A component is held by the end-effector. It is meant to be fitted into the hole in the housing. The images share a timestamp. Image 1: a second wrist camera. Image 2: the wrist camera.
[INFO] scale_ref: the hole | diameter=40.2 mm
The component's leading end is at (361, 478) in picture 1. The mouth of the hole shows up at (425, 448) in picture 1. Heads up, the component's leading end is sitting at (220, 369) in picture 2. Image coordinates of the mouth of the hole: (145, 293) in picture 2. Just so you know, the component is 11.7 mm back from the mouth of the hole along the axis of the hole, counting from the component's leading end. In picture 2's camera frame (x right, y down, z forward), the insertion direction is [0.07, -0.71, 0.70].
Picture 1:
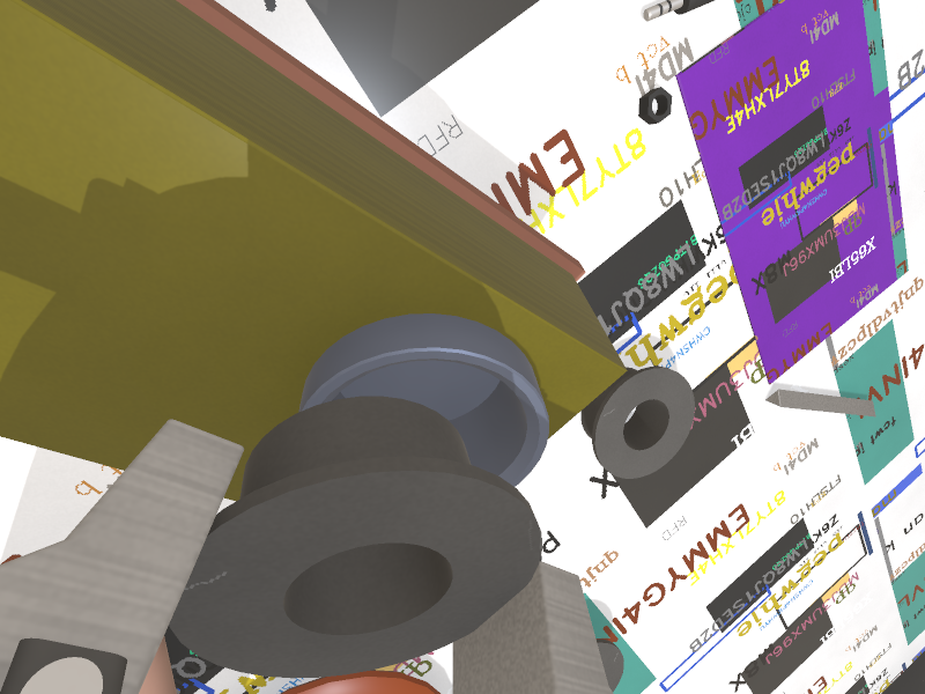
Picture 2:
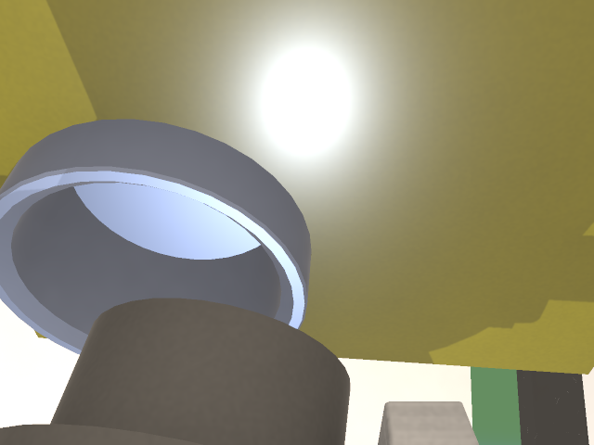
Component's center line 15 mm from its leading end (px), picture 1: (369, 565)
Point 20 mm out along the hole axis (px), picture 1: (432, 546)
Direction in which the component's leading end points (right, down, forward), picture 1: [-0.23, -0.59, 0.78]
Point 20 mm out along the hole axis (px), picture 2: (103, 421)
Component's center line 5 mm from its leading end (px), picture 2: (210, 405)
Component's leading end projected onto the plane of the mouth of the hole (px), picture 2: (233, 299)
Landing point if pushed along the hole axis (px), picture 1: (364, 424)
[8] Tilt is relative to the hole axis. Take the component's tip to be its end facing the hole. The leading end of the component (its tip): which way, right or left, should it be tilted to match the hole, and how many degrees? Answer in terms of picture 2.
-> Left, 3°
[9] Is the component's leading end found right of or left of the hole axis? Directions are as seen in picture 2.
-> Right
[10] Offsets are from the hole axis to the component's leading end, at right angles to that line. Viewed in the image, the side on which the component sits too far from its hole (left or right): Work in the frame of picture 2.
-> Right
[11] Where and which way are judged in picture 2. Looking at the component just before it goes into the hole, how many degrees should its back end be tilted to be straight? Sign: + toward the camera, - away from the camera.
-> +7°
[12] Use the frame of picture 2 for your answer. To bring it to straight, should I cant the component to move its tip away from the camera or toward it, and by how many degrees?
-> Tip away from the camera, 7°
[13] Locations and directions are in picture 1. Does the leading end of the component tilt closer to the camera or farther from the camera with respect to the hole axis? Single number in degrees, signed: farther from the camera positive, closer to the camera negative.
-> 2
